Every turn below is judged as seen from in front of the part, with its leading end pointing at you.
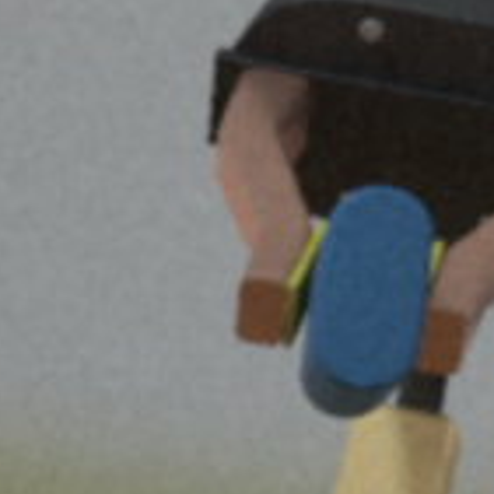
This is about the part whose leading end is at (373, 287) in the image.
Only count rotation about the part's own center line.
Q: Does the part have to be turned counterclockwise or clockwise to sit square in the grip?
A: Clockwise
